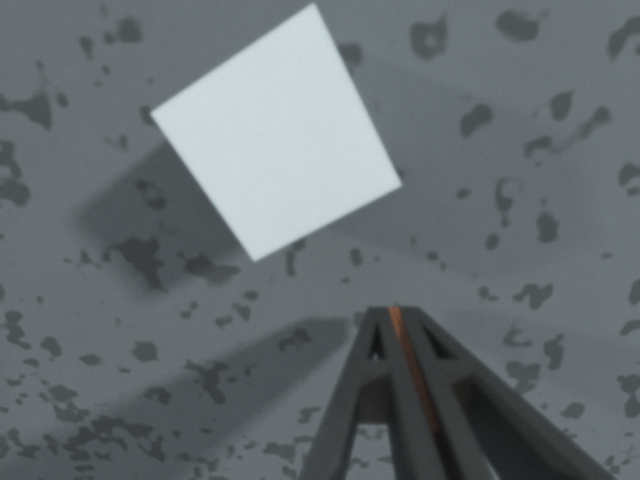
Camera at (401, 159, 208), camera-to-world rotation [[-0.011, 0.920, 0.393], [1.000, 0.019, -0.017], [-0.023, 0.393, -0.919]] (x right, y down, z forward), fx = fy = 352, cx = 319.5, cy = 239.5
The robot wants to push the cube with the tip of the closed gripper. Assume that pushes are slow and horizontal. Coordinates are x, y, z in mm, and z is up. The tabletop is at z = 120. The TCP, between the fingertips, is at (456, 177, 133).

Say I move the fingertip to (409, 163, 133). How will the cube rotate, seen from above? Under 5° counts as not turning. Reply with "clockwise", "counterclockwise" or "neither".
counterclockwise
